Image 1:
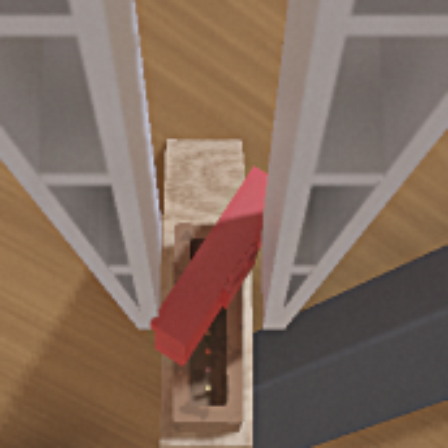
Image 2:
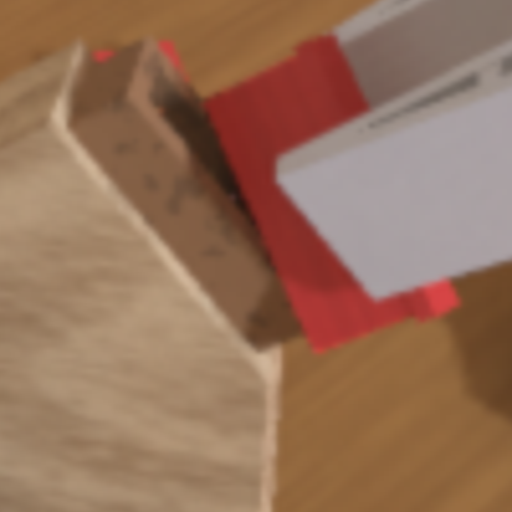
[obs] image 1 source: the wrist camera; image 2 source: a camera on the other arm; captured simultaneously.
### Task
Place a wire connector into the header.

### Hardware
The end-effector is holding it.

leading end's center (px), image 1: (213, 288)
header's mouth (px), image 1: (208, 320)
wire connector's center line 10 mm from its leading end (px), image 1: (218, 264)
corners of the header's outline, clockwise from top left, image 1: (189, 238), (226, 238), (227, 406), (189, 406)
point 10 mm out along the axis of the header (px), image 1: (210, 299)
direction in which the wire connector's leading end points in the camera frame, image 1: [-0.07, 0.19, 0.98]
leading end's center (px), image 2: (267, 221)
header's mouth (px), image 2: (234, 180)
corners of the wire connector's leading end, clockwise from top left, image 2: (200, 100), (225, 93), (336, 343), (312, 355)
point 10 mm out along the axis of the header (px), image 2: (316, 142)
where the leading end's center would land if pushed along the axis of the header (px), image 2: (264, 222)
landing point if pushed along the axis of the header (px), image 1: (213, 289)
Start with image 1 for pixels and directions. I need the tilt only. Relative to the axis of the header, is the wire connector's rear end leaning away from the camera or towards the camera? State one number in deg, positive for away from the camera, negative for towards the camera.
0
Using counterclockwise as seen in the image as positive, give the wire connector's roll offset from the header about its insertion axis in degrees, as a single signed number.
-32
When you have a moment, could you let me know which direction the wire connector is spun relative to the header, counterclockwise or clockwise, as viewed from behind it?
Clockwise
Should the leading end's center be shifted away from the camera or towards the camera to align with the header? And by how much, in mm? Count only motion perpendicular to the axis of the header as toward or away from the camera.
5 mm towards
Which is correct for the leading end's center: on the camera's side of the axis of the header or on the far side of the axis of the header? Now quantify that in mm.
5 mm to the far side
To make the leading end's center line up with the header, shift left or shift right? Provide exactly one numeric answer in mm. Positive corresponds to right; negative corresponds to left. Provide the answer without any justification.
0
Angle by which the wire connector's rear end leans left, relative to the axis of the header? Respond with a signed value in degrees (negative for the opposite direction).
-2
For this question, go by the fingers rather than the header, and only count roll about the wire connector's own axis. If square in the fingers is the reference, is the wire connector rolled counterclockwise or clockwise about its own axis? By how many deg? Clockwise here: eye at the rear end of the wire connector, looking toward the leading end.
32 deg clockwise
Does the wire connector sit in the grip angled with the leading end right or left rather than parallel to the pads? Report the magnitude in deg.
4 deg left
